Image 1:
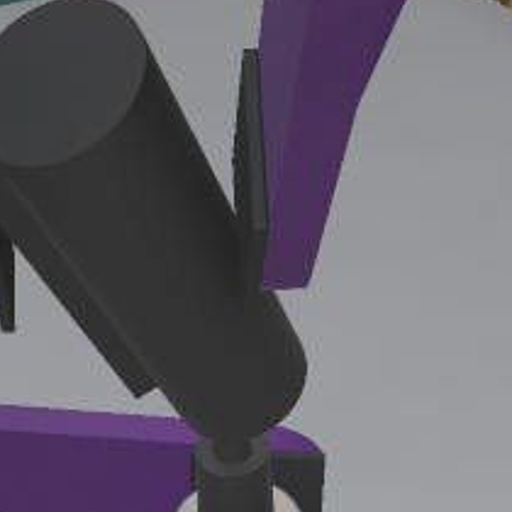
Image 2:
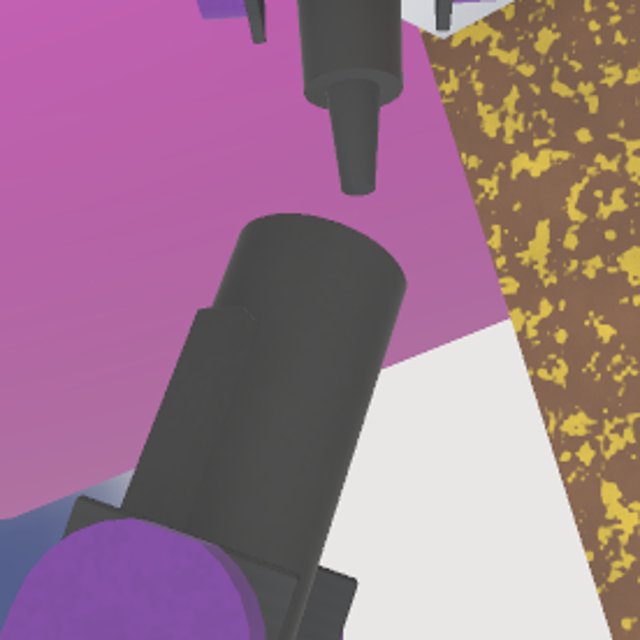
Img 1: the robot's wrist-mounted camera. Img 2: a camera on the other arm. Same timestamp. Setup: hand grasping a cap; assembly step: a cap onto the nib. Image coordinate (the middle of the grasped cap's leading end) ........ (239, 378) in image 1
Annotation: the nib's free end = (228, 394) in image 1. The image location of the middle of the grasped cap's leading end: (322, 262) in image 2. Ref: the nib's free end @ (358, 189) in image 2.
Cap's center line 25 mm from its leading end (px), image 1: (164, 259)
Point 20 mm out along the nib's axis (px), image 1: (219, 252)
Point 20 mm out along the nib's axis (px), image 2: (369, 423)
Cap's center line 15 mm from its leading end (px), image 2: (267, 418)
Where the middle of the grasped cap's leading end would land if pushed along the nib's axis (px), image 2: (320, 199)
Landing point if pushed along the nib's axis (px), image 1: (241, 415)
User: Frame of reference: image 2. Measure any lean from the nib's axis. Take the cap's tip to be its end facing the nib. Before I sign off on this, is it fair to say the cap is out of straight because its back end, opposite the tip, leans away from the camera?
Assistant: No
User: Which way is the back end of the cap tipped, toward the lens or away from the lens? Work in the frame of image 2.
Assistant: Toward the lens
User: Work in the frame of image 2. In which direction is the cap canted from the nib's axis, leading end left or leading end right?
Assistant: Right
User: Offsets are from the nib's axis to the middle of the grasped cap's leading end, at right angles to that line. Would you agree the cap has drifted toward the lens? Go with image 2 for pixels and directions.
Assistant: No
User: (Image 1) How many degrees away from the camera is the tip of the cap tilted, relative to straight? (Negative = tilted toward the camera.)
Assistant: 17°
